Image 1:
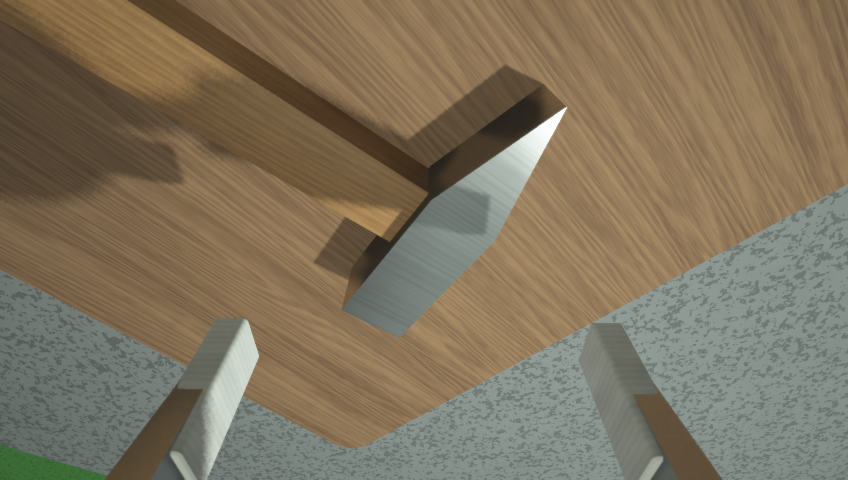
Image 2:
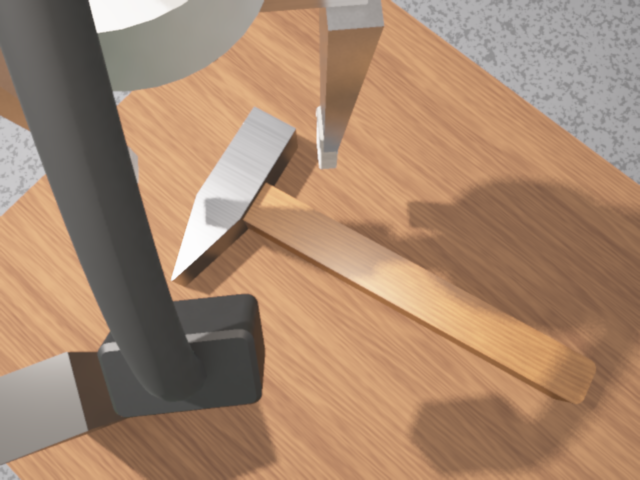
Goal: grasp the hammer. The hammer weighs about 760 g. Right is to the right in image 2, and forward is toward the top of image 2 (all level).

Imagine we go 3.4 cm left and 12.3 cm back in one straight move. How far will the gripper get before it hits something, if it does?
About 8.8 cm
